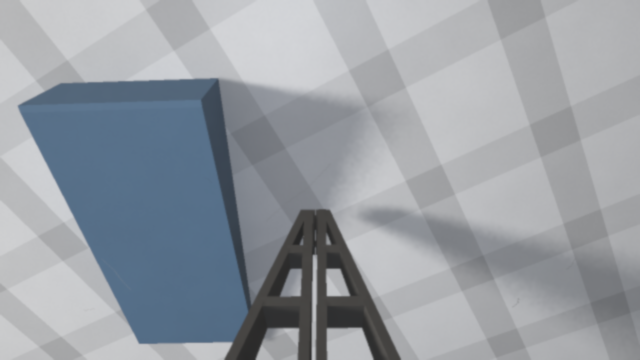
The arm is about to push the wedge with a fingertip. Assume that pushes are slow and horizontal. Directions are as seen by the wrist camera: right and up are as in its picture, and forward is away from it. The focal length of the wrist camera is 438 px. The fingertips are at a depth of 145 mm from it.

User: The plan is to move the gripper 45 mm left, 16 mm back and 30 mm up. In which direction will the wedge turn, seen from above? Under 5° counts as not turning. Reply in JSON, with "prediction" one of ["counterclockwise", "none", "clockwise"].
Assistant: {"prediction": "counterclockwise"}

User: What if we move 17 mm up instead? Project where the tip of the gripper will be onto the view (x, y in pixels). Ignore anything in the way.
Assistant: [316, 164]

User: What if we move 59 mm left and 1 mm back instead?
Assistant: [134, 214]

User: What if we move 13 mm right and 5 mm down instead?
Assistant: [355, 229]
